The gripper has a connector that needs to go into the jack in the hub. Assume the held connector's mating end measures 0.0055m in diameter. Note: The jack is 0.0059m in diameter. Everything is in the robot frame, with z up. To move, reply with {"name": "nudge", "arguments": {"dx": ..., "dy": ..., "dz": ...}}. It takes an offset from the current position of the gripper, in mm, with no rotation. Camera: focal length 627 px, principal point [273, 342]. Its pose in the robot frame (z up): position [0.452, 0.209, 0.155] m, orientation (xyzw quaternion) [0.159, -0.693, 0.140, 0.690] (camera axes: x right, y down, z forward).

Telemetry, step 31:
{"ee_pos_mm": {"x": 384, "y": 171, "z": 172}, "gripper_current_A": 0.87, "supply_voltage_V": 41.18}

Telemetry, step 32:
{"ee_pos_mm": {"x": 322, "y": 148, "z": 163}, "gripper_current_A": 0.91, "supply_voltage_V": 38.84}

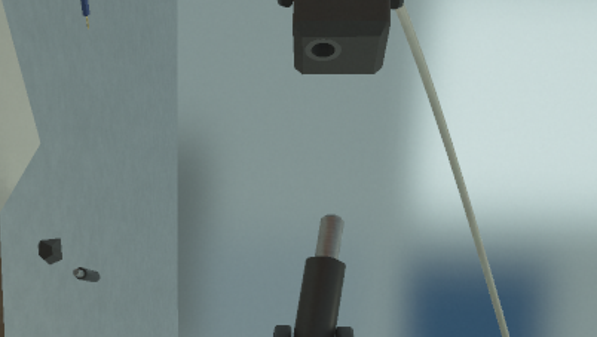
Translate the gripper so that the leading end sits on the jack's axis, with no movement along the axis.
{"name": "nudge", "arguments": {"dx": -4, "dy": -1, "dz": -3}}
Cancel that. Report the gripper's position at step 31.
{"x": 384, "y": 171, "z": 172}
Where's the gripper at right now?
{"x": 322, "y": 148, "z": 163}
